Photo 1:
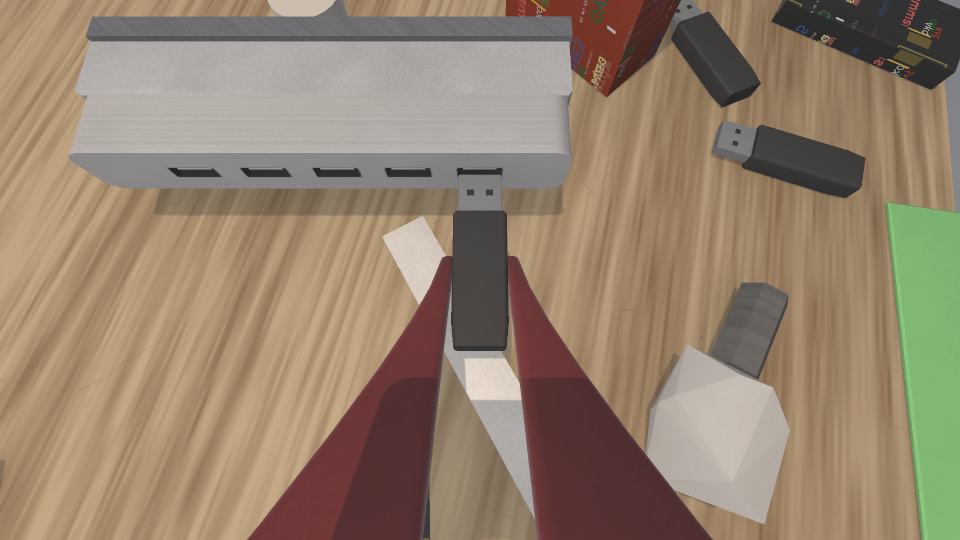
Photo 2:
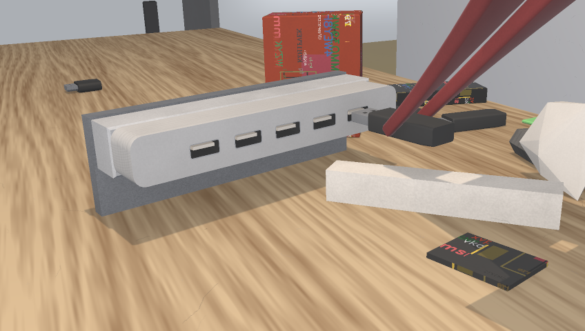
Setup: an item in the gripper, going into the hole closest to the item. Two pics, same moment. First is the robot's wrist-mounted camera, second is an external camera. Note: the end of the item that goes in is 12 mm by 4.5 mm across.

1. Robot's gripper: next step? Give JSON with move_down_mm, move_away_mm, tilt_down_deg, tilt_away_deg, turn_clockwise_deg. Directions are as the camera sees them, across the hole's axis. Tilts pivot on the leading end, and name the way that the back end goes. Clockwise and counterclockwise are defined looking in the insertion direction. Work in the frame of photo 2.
{"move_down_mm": 0.0, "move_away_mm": -0.1, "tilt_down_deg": 0, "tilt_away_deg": 0, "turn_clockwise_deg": 0}
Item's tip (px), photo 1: (480, 178)
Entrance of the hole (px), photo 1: (479, 172)
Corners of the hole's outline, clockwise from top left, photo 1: (456, 167), (502, 167), (501, 177), (457, 177)
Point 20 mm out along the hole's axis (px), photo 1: (479, 237)
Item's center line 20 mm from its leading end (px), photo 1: (480, 243)
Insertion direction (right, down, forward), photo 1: [0.00, -0.95, 0.31]
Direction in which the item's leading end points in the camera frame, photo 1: [0.00, -0.95, 0.31]
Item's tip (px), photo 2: (360, 114)
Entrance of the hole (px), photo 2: (357, 113)
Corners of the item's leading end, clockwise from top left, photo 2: (351, 111), (370, 107), (370, 117), (351, 121)
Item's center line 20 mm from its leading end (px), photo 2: (392, 122)
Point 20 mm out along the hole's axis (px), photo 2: (389, 121)
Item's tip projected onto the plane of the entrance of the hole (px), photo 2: (358, 113)
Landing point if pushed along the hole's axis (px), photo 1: (480, 172)
